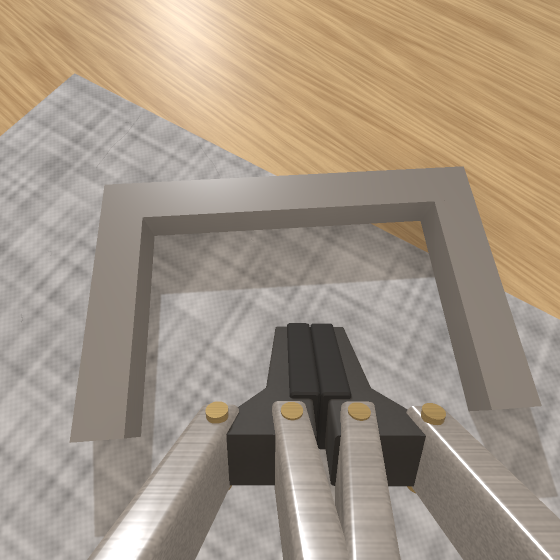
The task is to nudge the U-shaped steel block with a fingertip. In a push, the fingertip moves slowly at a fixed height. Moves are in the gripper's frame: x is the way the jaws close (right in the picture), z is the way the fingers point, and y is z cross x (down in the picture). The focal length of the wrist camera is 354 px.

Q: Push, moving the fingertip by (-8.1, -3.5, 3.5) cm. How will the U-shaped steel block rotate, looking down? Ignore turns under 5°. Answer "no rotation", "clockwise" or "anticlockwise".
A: clockwise
